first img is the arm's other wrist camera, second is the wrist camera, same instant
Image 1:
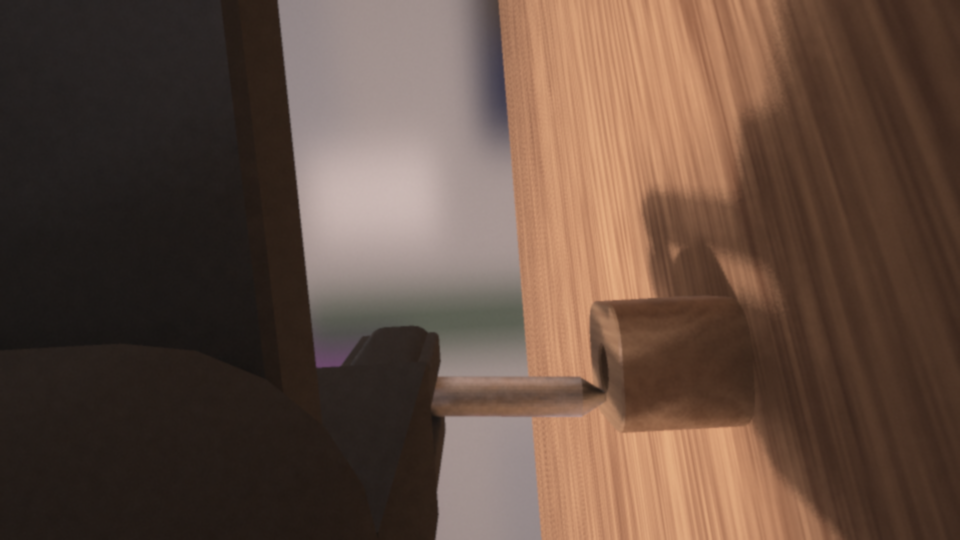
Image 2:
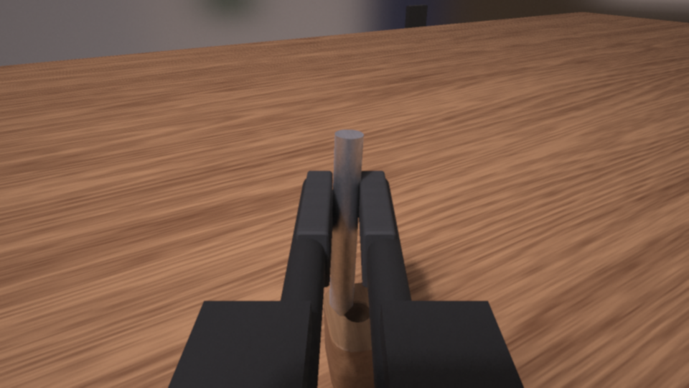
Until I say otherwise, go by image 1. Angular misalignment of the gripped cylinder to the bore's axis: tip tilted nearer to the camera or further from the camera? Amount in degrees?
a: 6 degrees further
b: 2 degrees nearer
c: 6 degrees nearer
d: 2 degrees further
b
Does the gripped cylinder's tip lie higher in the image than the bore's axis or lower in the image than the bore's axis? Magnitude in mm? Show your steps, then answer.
Tip at x=604, y=396, bore at x=603, y=367
Gap along the axis ≈ 0.2 mm
Pushed straight in, it lands at x=605, y=396
Its miss has a component of 29.0 px toward the bottom of the picture
Scale that way ≈ 5.11 px/mm
Offset = 29.0 / 5.11 = 5.7 mm
=> Lower, 5.7 mm
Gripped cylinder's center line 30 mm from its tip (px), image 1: x=455, y=396
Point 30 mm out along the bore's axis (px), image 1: x=454, y=376
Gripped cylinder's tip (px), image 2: x=340, y=313
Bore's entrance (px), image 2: x=357, y=311
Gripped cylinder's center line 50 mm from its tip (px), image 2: x=347, y=178
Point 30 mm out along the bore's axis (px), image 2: x=358, y=238
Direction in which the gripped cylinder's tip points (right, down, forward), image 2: [-0.04, 0.90, 0.43]
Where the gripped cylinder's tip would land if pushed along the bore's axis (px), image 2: x=340, y=314
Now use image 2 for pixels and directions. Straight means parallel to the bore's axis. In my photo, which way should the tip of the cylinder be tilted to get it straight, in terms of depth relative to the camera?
Away from the camera
